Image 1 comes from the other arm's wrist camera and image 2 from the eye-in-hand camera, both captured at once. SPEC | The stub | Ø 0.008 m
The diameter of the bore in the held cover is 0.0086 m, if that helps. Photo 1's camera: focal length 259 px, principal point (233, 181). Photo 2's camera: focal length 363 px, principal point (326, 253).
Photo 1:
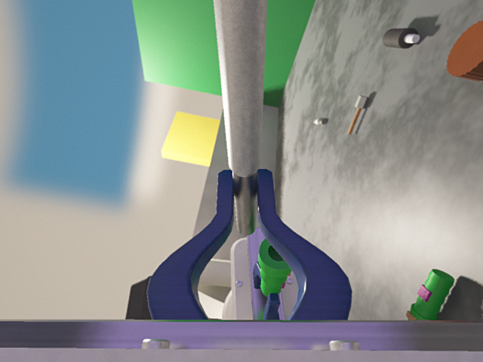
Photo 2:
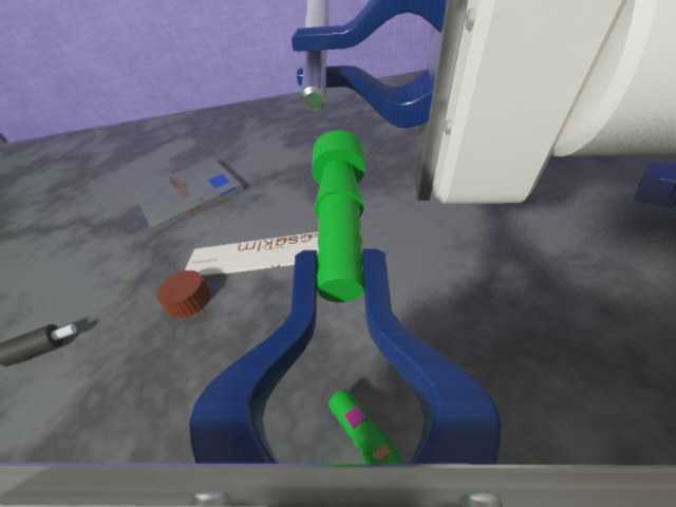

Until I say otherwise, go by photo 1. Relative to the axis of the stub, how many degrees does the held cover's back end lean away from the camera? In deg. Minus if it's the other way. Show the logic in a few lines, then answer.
Leading end at (278, 251)
50 mm back along its center line: (271, 286)
If it were straight, that would be at (271, 286)
The difference has a component of 0.0 px towards the camera
At about 1.75 px/mm, that's 0.0 / 1.75 = 0.0 mm
Its back end leans asin(0.0 / 50) = 0° that way
Answer: 0

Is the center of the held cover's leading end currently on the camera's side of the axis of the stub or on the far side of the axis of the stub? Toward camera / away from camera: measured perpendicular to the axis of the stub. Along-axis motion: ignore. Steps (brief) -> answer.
Photo 1: leading end at (278, 251), stub at (246, 228)
Photo 2: leading end at (338, 152), stub at (313, 101)
Let g be the gap along the axis, d the offset away from photo 1's camera, and s the offset to the right in photo 1
s ≈ 14.3 mm
In photo 1 it looks 10.2 mm out along the axis: 0.47 g - 0.87 d + 0.12 s = 10.2
In photo 2 it looks 14.8 mm out along the axis: 0.5 g + 0.25 d + 0.83 s = 14.8
Solving: g = 8.5 mm, d = -5.2 mm
Answer: Camera's side

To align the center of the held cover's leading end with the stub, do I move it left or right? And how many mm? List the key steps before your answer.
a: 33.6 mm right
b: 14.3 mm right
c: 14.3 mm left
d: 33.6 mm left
Leading end at (278, 251), stub at (246, 228)
Gap along the axis ≈ 8.6 mm
Pushed straight on, it lands at (279, 243)
Its miss has a component of 34.4 px right
Scale that way ≈ 2.41 px/mm
Offset = 34.4 / 2.41 = 14.3 mm
Answer: c

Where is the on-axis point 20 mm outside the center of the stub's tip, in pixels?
(246, 248)

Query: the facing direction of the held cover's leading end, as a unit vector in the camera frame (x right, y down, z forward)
[-0.05, -0.62, -0.78]

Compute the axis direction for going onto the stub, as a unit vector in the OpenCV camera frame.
[-0.05, -0.62, -0.78]

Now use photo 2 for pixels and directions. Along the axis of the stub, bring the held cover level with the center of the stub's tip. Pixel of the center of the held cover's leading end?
(337, 136)

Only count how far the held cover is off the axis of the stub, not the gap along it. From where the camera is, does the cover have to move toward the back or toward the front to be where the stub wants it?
front

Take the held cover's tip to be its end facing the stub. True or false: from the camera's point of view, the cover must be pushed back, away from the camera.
False

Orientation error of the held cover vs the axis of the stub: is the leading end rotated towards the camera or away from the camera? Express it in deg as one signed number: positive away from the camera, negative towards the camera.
0
